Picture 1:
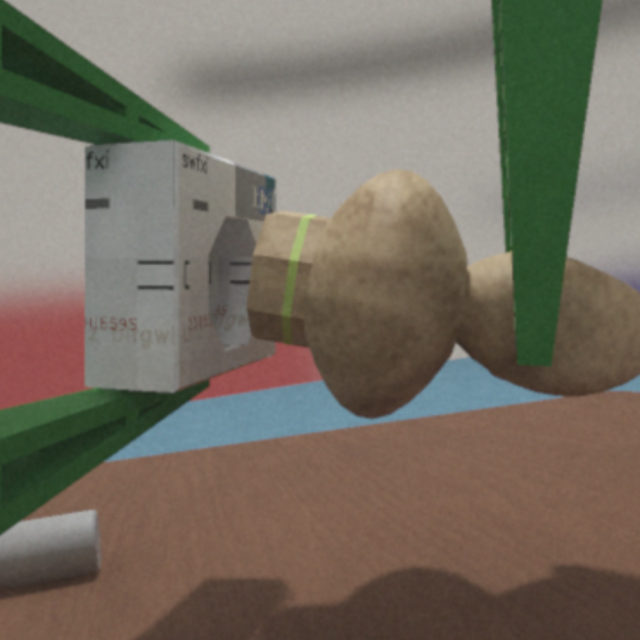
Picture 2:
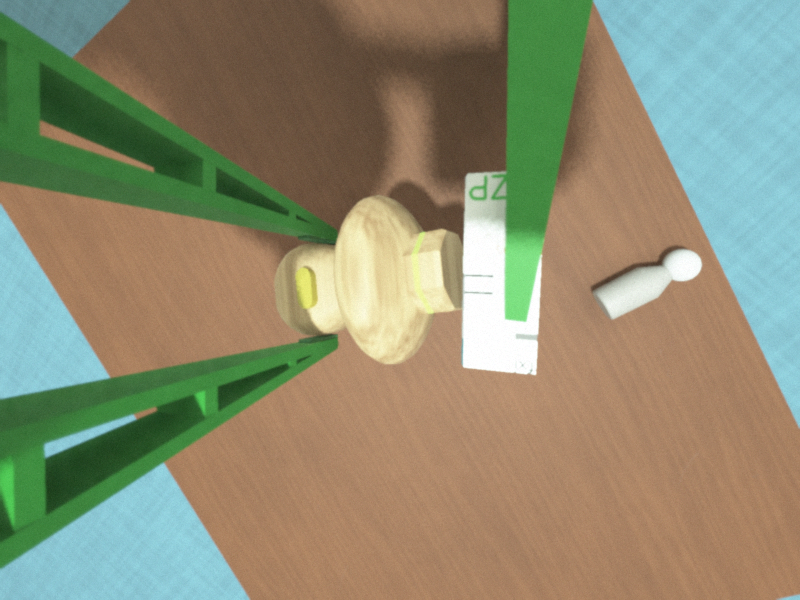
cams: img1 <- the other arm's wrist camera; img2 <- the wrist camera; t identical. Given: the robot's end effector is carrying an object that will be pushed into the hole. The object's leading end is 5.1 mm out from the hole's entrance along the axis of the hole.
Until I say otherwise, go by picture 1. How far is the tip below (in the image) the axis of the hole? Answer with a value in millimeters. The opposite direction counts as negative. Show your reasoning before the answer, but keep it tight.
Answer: Tip at (263, 272), hole at (237, 282)
Gap along the axis ≈ 5.1 mm
Pushed straight in, it lands at (237, 272)
Its miss has a component of 10.7 px up in the image
Scale that way ≈ 5.59 px/mm
Offset = 10.7 / 5.59 = 1.9 mm
=> -1.9
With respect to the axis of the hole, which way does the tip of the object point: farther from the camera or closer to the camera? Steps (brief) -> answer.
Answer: If it were straight, the object would be seen about 69° from end-on
It's seen about 79° from end-on
Its back end leans 79 - 69 = 10° farther from the camera, so its tip points closer to the camera
=> closer
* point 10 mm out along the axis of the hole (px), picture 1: (289, 283)
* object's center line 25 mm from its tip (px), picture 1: (405, 295)
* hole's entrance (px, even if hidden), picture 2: (476, 269)
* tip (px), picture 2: (456, 270)
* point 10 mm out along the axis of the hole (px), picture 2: (440, 269)
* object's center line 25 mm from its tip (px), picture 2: (379, 281)
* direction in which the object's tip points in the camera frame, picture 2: [0.87, -0.10, -0.48]
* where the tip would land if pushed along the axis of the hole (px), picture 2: (475, 270)
